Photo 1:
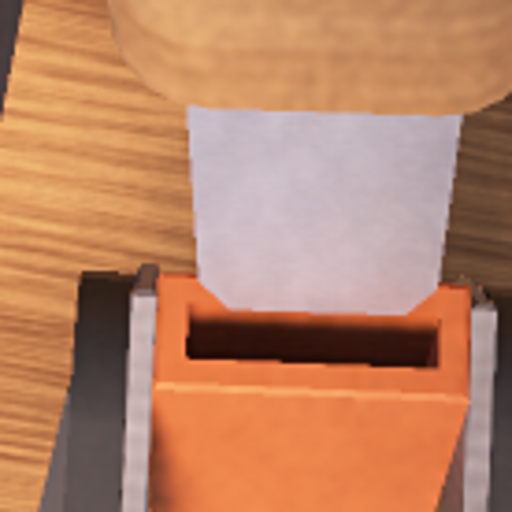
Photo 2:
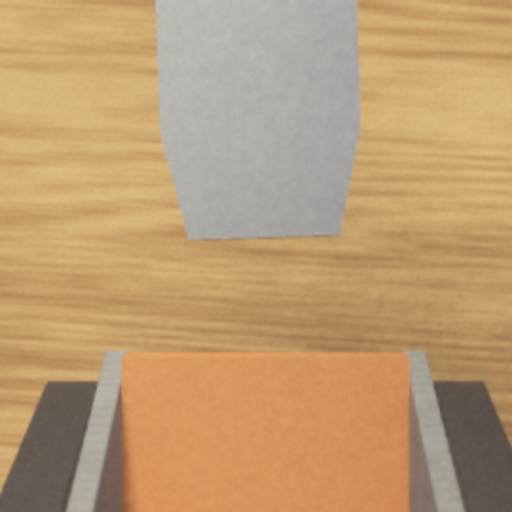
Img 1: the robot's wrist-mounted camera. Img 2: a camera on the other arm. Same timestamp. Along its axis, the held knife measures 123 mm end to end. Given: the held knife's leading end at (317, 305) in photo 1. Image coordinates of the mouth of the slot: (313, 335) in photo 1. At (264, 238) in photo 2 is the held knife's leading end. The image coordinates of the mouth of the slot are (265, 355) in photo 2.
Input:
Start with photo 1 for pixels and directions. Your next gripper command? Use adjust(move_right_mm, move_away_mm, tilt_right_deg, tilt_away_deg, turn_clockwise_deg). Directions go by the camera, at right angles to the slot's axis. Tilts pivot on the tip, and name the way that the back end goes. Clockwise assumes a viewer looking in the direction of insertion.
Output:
adjust(0.0, 0.5, 2, 0, 0)
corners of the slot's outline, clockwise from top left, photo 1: (188, 301), (440, 312), (439, 369), (185, 358)
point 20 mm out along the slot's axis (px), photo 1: (327, 248)
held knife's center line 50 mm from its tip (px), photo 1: (327, 41)
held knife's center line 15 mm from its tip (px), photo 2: (257, 39)
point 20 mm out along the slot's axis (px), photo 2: (265, 91)
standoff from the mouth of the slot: 8.9 mm
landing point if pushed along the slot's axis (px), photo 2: (264, 355)
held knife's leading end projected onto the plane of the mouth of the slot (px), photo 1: (311, 342)
